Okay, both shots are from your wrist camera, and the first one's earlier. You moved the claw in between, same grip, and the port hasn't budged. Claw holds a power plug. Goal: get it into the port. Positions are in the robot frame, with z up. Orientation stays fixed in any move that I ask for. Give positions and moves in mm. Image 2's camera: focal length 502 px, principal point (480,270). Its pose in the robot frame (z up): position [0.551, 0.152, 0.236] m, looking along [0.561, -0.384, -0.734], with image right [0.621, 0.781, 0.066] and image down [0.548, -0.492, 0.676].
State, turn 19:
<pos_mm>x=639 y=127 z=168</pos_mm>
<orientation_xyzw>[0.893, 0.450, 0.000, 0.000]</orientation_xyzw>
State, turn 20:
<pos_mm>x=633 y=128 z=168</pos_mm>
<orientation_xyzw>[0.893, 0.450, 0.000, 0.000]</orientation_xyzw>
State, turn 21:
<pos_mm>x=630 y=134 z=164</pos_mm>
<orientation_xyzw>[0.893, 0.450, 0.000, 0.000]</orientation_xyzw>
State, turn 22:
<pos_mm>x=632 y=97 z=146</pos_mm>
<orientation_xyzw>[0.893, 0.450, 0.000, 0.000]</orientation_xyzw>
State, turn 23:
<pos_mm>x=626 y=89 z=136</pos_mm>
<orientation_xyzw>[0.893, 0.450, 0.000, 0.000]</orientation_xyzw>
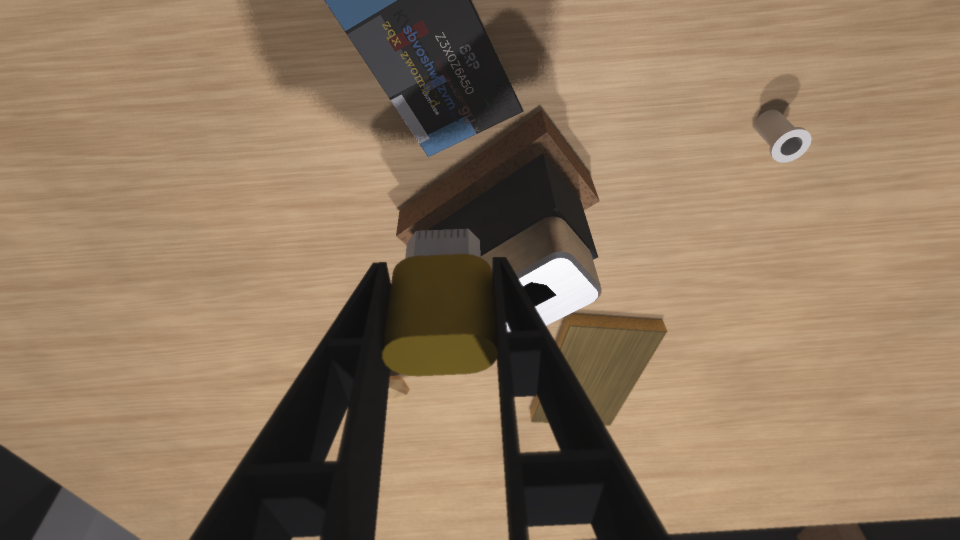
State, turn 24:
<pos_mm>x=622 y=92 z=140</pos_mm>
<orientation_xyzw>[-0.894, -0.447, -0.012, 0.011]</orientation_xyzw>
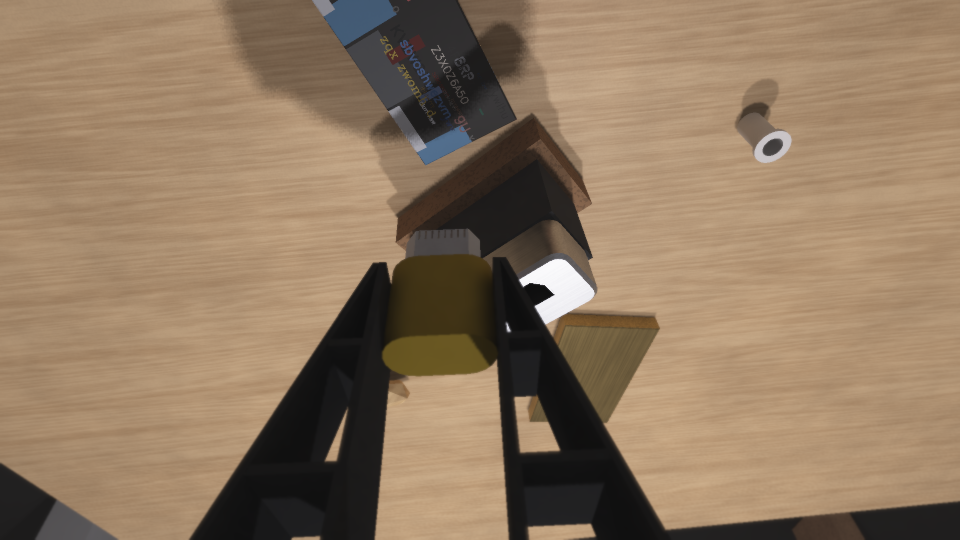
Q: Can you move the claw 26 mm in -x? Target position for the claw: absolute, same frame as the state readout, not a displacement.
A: x=596 y=92 z=140
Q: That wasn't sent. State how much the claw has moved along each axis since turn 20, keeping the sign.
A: x=-11 y=-36 z=-28
